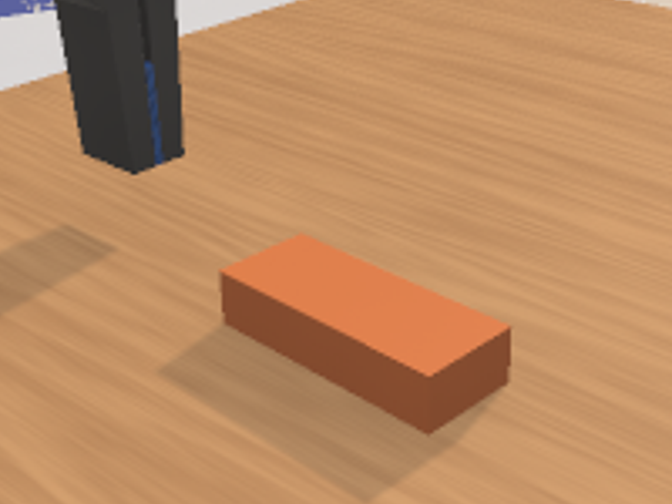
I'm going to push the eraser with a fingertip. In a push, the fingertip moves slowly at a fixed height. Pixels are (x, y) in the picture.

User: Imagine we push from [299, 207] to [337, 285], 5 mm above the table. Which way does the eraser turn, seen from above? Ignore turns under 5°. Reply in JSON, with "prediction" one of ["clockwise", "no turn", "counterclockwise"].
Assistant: {"prediction": "counterclockwise"}
